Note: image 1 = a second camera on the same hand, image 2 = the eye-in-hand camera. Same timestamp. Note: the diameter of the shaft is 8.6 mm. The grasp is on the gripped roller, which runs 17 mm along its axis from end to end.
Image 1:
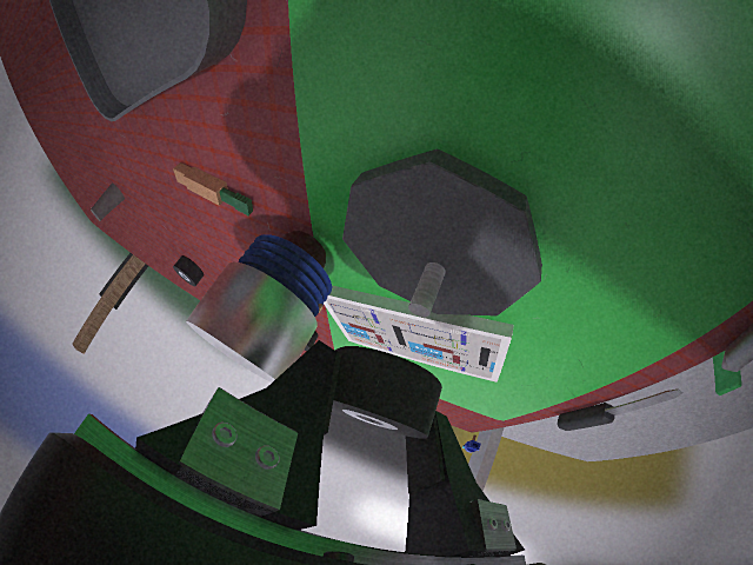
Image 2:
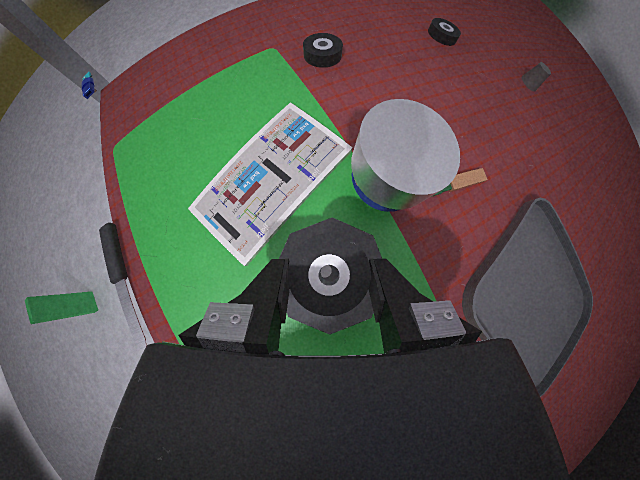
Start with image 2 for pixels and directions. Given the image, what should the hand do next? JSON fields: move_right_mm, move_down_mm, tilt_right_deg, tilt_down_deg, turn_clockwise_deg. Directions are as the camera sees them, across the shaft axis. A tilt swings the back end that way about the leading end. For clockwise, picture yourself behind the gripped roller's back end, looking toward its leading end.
{"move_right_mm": -2.1, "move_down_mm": 0.0, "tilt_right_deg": 4, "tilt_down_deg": -2, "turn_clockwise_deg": 0}
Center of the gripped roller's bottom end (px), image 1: (387, 371)
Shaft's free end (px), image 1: (419, 310)
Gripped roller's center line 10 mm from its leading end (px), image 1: (377, 399)
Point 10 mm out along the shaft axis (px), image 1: (409, 332)
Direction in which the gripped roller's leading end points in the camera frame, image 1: [0.33, -0.79, 0.51]
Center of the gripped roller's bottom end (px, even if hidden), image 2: (329, 272)
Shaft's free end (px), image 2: (324, 270)
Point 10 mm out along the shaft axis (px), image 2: (325, 271)
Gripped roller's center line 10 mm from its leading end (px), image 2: (329, 273)
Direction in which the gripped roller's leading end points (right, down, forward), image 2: [0.06, 0.03, 1.00]
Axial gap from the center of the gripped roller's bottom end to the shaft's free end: 26.9 mm
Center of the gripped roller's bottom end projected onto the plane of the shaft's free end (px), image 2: (328, 270)
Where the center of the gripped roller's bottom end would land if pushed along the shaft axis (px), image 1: (415, 307)
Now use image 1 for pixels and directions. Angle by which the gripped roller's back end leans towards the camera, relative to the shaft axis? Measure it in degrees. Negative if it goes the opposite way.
0
